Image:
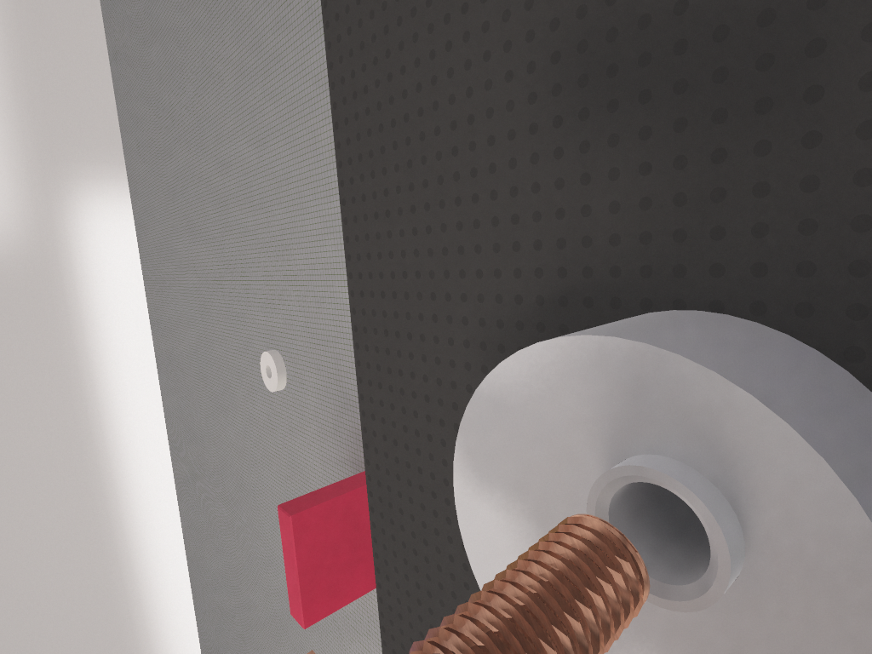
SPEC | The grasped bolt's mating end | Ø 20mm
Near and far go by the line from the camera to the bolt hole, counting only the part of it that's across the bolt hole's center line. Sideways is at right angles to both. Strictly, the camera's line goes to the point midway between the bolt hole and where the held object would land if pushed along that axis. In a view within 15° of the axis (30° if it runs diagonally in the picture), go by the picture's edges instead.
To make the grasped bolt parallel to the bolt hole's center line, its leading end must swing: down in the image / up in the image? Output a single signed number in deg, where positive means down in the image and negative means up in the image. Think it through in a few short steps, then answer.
Leading end at (602, 560)
20 mm back along its center line: (539, 623)
If it were straight, that would be at (537, 613)
The difference has a component of 8.5 px down in the image
At about 6.91 px/mm, that's 8.5 / 6.91 = 1.2 mm
Its back end leans asin(1.2 / 20) = 3° that way, so its leading end points up in the image
Final answer: 3

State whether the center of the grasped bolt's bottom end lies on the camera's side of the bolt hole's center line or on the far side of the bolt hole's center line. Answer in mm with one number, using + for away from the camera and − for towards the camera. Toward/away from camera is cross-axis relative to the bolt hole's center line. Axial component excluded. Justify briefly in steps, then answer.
Leading end at (602, 560), bolt hole at (650, 537)
Gap along the axis ≈ 7.7 mm
Pushed straight in, it lands at (623, 543)
Its miss has a component of 24.6 px away from the camera
Scale that way ≈ 3.83 px/mm
Offset = 24.6 / 3.83 = 6.4 mm
Final answer: 6.4

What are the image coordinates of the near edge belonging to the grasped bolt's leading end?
(627, 538)

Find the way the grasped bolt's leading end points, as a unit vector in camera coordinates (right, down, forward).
[0.74, -0.24, 0.63]
